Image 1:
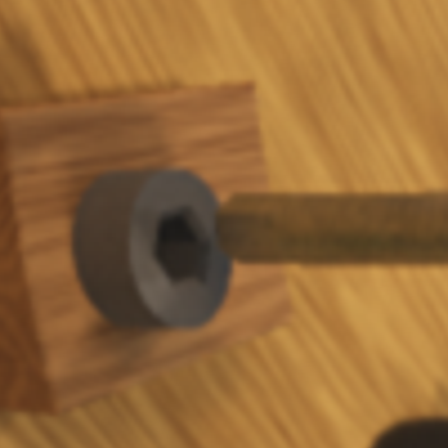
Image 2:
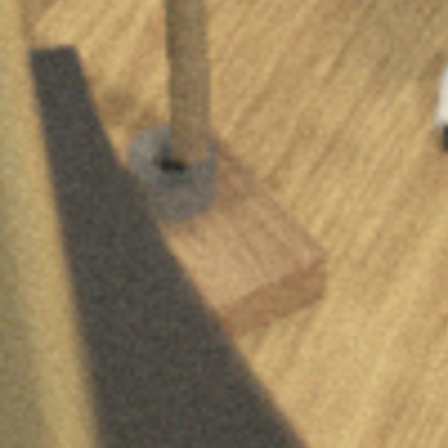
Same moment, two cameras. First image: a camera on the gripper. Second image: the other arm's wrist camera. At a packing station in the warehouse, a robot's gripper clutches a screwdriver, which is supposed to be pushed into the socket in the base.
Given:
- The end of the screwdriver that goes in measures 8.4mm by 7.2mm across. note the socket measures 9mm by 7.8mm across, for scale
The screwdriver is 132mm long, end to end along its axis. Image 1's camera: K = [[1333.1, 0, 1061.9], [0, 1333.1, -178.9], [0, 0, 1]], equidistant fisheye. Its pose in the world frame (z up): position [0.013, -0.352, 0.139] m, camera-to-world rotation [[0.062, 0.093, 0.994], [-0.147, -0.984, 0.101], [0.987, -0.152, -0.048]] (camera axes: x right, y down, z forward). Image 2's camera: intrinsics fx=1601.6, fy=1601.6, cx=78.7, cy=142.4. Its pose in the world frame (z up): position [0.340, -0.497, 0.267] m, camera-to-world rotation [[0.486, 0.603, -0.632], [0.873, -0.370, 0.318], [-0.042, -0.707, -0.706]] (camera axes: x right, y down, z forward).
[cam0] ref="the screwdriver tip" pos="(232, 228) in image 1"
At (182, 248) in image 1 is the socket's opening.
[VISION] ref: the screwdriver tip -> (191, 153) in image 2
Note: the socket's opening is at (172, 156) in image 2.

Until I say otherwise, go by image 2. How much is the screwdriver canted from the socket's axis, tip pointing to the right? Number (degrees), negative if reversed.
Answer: 2
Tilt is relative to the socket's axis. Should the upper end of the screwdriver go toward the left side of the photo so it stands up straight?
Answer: No
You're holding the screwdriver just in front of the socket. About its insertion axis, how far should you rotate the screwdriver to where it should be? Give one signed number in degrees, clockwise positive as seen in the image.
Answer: +23°
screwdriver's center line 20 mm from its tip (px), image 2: (188, 83)
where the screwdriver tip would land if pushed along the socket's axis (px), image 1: (205, 229)
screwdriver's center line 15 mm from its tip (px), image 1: (328, 229)
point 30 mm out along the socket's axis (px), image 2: (172, 50)
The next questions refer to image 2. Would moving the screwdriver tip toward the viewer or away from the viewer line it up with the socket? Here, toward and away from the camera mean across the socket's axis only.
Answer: away
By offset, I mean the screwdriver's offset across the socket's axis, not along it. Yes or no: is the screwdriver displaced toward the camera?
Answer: Yes
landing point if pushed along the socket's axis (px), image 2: (190, 168)
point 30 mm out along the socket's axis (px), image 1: (382, 244)
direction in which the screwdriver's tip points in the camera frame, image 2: [0.07, 0.70, 0.71]
